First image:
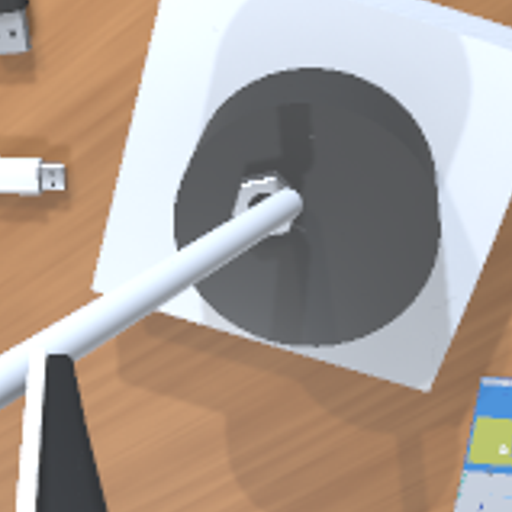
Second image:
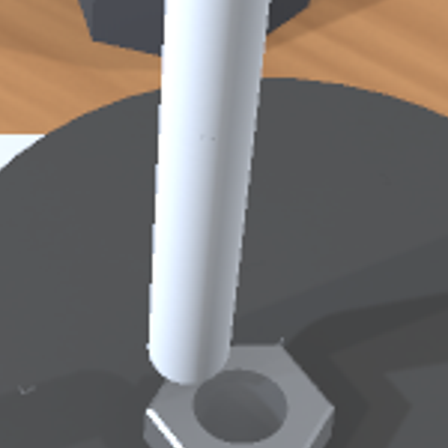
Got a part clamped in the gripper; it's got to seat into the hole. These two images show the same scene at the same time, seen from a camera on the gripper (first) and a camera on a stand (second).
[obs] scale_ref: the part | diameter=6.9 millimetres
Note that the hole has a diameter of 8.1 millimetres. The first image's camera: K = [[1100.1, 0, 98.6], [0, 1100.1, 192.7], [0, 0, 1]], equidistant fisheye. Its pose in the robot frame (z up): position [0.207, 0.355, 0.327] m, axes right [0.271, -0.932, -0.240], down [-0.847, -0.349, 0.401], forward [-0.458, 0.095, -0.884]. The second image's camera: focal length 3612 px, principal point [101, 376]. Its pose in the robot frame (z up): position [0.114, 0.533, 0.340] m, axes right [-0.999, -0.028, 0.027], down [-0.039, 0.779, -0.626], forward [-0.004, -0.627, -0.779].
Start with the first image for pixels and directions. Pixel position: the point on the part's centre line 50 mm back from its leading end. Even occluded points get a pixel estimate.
[180, 271]
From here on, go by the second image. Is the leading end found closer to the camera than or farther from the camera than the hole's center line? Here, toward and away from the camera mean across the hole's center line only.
Farther
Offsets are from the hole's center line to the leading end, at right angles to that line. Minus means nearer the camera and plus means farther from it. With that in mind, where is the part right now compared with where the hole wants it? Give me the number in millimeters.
+3.9 mm
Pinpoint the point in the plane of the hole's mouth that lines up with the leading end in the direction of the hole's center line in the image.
[187, 365]
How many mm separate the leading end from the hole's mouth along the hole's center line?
2.7 mm
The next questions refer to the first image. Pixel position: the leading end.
[288, 203]
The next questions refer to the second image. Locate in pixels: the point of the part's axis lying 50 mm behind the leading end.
[207, 119]
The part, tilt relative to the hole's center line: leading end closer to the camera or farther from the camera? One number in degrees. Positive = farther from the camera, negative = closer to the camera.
20.3
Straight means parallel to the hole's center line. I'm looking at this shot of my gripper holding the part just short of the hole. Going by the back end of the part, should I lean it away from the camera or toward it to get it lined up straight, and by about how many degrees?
Away from the camera, 20.3°
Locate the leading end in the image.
[188, 346]
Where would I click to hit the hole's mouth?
[240, 406]
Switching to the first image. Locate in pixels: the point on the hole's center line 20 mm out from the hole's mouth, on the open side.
[255, 248]
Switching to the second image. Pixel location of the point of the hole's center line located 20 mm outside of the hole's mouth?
[254, 252]
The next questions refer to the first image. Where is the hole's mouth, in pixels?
[265, 209]
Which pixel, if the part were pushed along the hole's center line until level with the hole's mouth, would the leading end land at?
[289, 198]
